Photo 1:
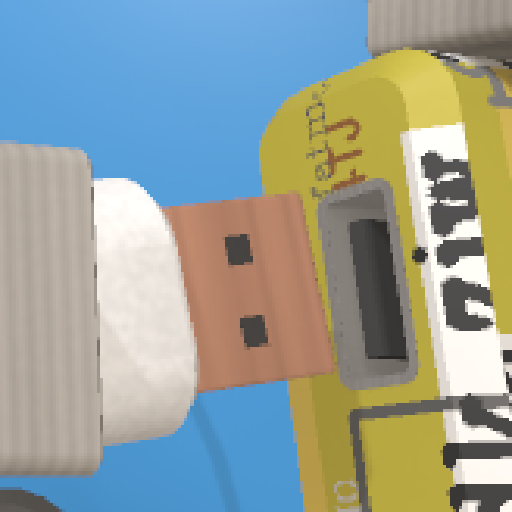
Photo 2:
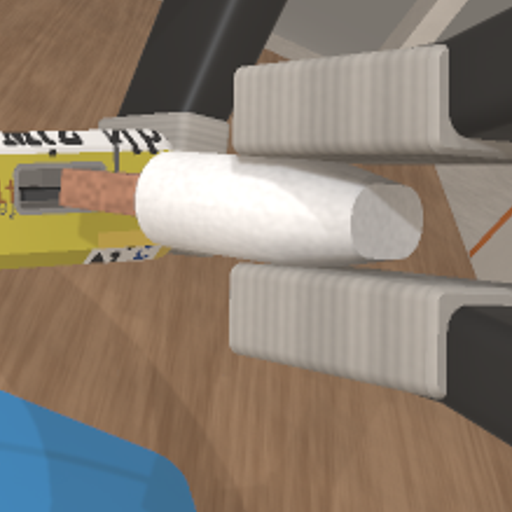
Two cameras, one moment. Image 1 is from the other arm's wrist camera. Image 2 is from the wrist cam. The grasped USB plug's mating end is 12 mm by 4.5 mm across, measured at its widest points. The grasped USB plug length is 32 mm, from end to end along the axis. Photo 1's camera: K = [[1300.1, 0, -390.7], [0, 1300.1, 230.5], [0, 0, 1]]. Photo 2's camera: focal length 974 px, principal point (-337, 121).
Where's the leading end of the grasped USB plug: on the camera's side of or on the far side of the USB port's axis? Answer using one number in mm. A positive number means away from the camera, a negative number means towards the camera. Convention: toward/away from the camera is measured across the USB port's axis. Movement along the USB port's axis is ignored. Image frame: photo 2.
0.2

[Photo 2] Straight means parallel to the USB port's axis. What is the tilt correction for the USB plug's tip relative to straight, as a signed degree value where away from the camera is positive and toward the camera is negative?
+9°

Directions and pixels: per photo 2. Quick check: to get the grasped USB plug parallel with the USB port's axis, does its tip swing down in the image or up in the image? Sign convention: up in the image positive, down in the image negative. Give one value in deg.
-4

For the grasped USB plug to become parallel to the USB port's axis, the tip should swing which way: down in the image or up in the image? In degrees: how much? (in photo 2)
4 degrees down

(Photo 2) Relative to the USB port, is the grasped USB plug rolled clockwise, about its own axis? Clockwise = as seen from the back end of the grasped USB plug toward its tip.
Yes

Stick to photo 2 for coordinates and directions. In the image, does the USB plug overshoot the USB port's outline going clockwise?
Yes.
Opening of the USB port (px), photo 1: (366, 284)
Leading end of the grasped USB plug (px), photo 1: (296, 284)
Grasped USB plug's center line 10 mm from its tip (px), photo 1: (166, 301)
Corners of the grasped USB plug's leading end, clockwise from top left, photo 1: (255, 202), (302, 190), (339, 371), (289, 374)
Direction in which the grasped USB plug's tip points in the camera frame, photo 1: [0.97, -0.11, 0.23]
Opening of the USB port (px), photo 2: (61, 187)
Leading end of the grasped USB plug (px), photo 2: (95, 188)
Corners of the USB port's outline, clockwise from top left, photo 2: (18, 169), (101, 166), (103, 205), (19, 209)
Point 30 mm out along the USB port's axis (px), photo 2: (266, 195)
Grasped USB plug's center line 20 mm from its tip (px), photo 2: (255, 206)
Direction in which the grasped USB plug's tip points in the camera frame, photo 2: [-0.42, -0.03, 0.91]
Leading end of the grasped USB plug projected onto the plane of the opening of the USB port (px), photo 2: (63, 187)
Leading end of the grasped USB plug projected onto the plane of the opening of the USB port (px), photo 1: (366, 288)
